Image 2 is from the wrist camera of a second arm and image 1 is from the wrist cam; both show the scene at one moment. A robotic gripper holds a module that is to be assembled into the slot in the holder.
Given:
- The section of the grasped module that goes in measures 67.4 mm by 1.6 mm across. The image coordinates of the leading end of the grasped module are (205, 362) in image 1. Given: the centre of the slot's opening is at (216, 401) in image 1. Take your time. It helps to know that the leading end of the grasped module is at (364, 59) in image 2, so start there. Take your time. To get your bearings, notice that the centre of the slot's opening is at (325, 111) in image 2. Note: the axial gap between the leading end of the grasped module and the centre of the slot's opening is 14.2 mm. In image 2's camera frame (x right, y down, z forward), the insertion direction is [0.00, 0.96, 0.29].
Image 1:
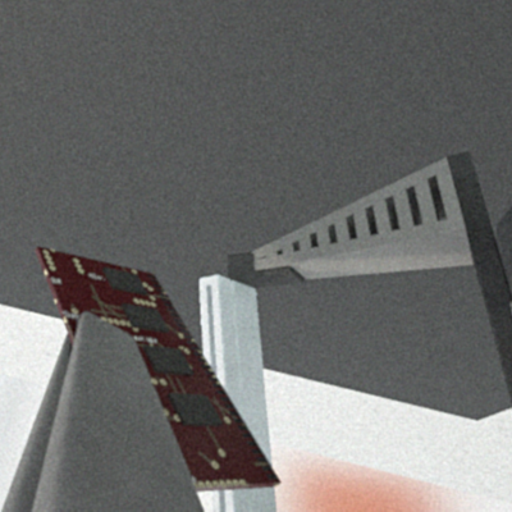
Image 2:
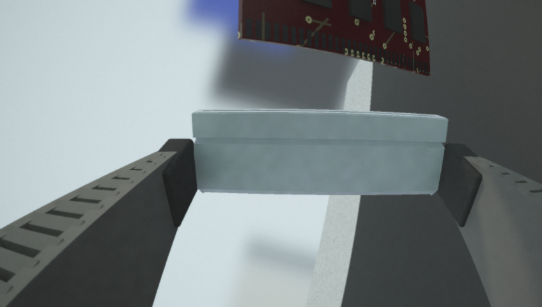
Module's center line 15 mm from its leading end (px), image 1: (164, 357)
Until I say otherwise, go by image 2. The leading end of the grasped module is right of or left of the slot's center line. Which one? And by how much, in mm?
9.9 mm right
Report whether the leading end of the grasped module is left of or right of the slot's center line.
Right
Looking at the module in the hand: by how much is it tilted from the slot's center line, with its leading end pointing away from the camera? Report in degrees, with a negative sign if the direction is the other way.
-8
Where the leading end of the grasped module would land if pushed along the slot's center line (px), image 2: (362, 115)
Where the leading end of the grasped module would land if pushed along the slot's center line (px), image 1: (234, 367)
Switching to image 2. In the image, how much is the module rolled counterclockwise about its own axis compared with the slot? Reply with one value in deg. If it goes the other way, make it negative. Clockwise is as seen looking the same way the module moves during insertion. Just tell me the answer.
35
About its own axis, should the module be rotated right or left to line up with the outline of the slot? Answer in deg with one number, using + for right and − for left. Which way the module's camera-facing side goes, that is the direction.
-35
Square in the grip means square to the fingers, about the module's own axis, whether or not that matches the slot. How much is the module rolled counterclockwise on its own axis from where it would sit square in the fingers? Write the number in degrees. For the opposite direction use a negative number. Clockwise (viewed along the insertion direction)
0
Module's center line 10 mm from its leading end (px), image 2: (362, 22)
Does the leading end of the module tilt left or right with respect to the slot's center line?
Right
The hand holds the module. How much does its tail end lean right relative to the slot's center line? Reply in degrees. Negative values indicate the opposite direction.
-2
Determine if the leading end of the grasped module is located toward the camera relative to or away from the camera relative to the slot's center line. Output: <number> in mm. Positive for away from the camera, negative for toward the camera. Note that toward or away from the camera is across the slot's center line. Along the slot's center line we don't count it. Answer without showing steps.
-5.1
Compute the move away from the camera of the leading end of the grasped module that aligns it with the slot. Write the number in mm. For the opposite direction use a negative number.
5.1
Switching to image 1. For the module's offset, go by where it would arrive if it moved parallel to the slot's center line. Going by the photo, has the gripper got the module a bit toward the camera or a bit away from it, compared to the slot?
A bit toward the camera, 5.3 mm.
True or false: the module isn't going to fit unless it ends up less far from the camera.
False
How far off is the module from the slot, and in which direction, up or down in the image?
9.8 mm up
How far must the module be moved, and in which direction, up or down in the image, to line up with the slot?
9.8 mm down
